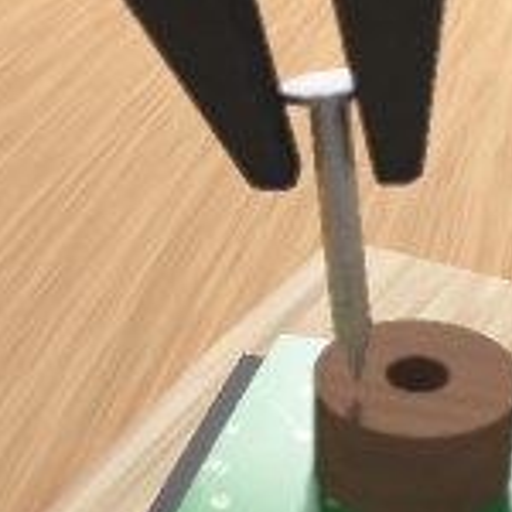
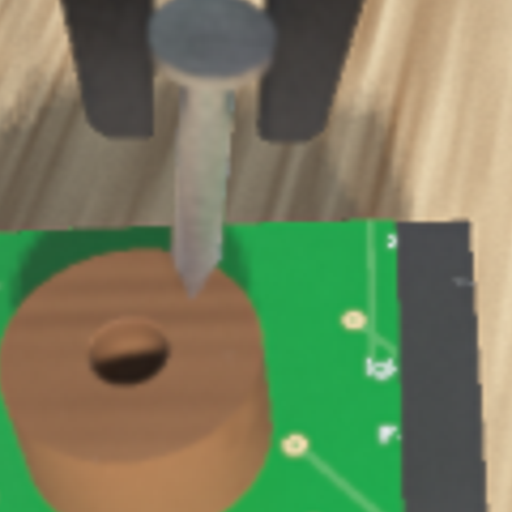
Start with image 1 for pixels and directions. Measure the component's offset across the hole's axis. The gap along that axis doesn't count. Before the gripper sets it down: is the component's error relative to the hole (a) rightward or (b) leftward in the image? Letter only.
b
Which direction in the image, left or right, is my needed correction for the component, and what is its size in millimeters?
Right, 5.3 mm
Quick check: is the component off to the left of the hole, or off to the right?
It's off to the left.
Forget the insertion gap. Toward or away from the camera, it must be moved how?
Away from the camera
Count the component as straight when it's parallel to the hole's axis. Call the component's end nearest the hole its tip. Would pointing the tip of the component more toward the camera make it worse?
Yes
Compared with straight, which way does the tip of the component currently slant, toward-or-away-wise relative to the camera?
Toward the camera
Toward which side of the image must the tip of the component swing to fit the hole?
Left
